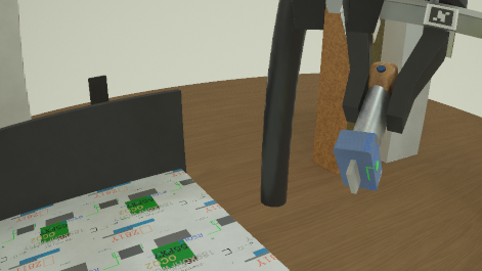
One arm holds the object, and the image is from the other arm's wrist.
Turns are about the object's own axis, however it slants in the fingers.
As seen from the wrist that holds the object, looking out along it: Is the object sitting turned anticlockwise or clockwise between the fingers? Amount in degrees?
8° clockwise

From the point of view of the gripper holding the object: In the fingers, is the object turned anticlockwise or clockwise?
Clockwise

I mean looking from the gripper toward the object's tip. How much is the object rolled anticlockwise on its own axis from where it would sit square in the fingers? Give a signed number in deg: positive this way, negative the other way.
-8
